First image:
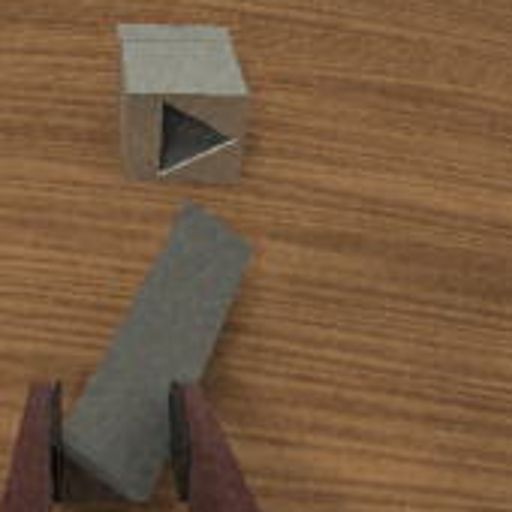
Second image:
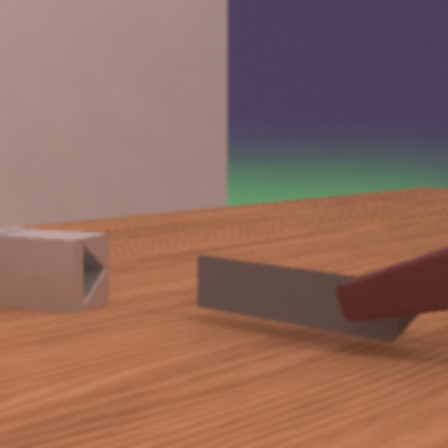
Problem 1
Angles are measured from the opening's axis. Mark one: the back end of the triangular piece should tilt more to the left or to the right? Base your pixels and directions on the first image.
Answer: right
